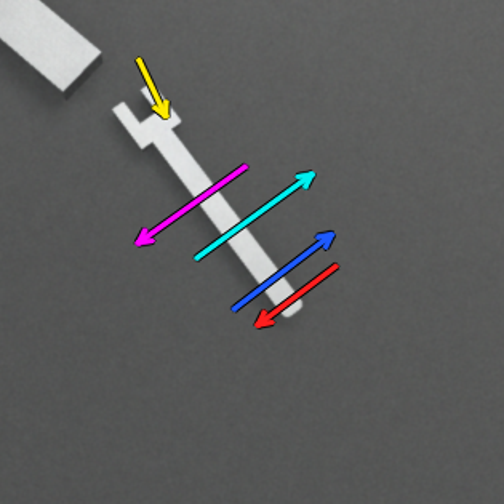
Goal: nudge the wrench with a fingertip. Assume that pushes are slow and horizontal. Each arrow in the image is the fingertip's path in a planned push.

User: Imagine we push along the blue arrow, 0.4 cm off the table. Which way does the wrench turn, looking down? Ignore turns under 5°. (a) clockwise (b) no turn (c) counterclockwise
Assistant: c
